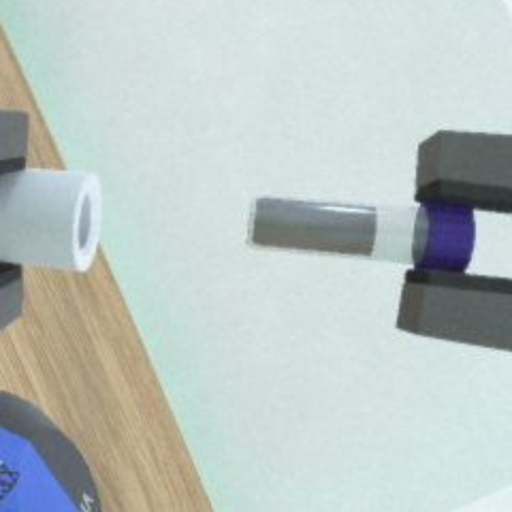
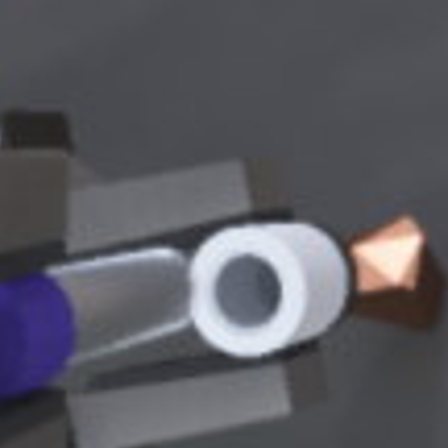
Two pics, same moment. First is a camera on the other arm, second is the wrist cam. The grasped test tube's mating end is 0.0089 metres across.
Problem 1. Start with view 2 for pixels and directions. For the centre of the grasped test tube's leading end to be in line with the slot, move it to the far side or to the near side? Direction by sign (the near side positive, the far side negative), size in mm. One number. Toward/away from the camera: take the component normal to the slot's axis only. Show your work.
View 2: leading end at (167, 289), slot at (245, 291)
View 1: leading end at (249, 220), slot at (88, 222)
Let g be the gap along the axis, d the offset away from view 2's camera, and s the offset downward in view 2
s ≈ -2.0 mm
In view 2 it looks 8.1 mm out along the axis: 0.4 g + 0.92 d + 0.01 s = 8.1
In view 1 it looks 25.6 mm out along the axis: 0.96 g - 0.26 d + 0.05 s = 25.6
Solving: g = 26.1 mm, d = -2.5 mm
=> -2.5
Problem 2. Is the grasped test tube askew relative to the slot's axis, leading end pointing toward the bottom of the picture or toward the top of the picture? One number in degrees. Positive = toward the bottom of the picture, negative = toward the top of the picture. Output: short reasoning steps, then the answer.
Leading end at (167, 289)
30 mm back along its center line: (12, 328)
If it were straight, that would be at (11, 316)
The difference has a component of 11.5 px toward the bottom of the picture
At about 11.57 px/mm, that's 11.5 / 11.57 = 1.0 mm
Its back end leans asin(1.0 / 30) = 2° that way, so its leading end points toward the top of the picture
=> -2
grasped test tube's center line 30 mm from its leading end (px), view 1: (430, 236)
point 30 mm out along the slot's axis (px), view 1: (273, 237)
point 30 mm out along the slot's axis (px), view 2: (133, 315)
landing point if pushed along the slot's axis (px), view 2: (259, 272)
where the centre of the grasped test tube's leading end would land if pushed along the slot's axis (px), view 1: (92, 208)
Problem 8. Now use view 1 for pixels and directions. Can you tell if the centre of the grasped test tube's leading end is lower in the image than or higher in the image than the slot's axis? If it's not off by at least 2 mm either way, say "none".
higher
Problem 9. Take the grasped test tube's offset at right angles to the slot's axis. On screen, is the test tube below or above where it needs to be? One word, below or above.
above
